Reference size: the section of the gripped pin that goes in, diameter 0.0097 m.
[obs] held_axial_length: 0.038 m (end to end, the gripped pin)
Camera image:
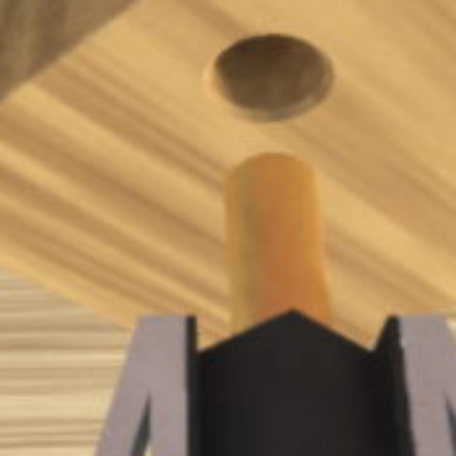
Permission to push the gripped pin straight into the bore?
Yes. It's lined up and straight, so slide it straight in.

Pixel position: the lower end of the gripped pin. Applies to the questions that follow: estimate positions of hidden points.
(269, 173)

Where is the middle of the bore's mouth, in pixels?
(268, 80)

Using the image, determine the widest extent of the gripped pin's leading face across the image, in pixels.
68 px

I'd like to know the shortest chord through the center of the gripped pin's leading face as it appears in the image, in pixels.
40 px

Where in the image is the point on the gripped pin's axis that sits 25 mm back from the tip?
(286, 391)

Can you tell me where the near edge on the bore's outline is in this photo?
(265, 41)

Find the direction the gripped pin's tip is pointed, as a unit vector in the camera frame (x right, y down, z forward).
[-0.01, -0.85, 0.53]

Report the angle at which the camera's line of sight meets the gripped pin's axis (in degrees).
54°

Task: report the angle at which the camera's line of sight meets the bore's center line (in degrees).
49°

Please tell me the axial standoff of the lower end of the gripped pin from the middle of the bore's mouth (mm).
12.7 mm

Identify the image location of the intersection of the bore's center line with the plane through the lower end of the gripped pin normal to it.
(274, 173)

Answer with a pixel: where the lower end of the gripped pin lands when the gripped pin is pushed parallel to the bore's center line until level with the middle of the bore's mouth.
(263, 80)
